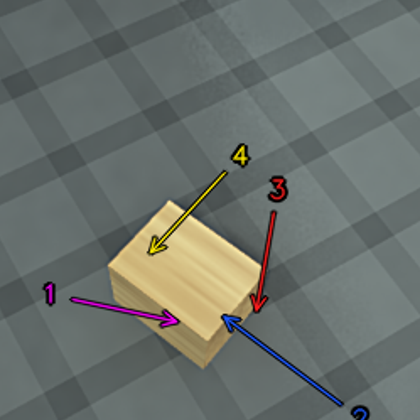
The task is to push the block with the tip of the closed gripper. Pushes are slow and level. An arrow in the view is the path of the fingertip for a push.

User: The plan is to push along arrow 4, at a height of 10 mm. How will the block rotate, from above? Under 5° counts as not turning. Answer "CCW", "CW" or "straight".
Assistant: CCW
